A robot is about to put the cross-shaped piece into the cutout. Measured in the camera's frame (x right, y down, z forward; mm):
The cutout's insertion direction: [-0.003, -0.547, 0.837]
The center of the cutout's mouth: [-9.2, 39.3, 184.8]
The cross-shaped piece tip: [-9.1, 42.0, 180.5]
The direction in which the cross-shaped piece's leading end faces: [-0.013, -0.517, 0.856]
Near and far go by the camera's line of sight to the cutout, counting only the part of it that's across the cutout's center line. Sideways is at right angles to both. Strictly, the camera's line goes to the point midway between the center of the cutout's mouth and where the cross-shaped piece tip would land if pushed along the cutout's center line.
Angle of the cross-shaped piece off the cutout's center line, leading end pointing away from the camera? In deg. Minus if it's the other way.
+2

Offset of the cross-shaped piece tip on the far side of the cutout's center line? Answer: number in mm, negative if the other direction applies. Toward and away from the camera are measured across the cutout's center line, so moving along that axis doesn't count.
-0.1

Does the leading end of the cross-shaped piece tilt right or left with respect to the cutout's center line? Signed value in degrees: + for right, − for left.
0
